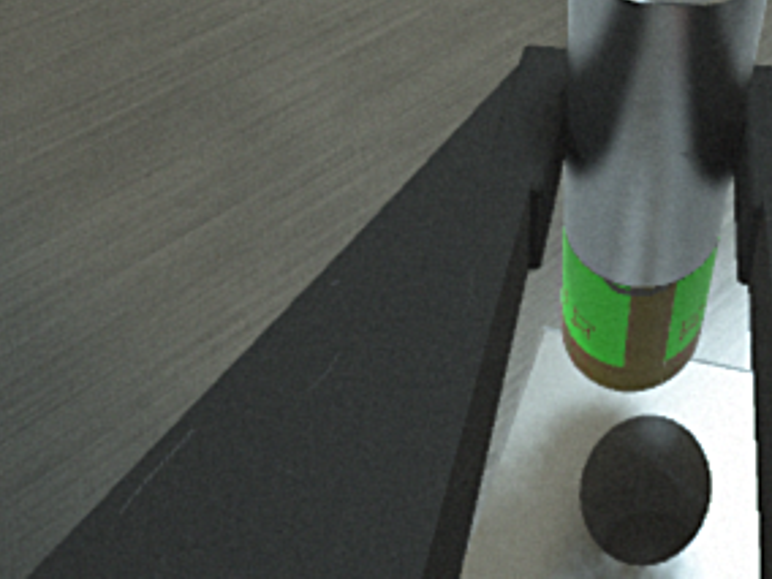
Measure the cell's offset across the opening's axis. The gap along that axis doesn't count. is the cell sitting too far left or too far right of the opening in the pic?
too far left
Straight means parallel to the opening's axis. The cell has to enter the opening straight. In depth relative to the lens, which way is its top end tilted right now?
Away from the lens
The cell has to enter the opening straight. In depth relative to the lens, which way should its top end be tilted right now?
Toward the lens
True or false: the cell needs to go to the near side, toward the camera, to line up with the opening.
True
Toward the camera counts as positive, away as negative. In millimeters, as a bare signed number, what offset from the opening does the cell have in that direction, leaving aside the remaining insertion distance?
-10
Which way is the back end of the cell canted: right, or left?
It's canted right.
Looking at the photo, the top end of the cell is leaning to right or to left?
right
